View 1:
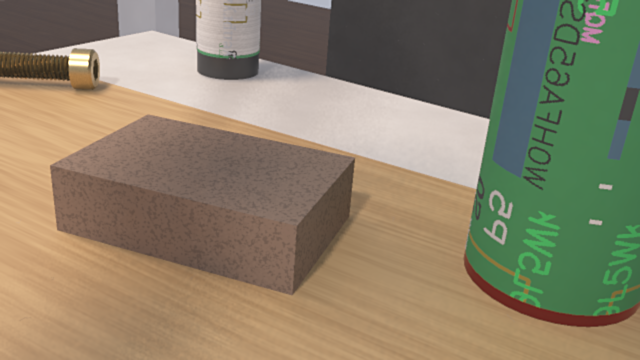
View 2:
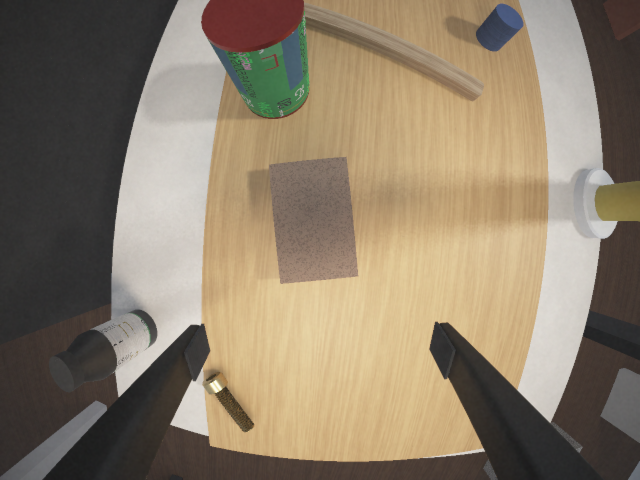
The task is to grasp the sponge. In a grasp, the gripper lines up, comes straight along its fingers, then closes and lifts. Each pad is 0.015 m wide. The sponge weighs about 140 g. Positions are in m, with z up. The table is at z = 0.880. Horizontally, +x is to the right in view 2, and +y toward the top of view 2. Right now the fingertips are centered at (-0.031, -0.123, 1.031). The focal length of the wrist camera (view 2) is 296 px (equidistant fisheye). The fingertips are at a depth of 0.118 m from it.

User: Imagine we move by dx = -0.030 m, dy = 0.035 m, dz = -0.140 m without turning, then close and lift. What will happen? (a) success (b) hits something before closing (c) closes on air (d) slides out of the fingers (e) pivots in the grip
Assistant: b

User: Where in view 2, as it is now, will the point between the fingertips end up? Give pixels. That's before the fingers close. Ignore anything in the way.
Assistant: (285, 242)

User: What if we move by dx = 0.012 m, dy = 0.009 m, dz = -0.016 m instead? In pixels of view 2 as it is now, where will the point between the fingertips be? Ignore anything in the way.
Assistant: (346, 310)

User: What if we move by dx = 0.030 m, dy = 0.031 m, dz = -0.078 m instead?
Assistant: (365, 252)

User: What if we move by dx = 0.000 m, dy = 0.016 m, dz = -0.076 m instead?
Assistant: (319, 275)

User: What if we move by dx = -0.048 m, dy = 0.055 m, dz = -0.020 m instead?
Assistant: (219, 211)
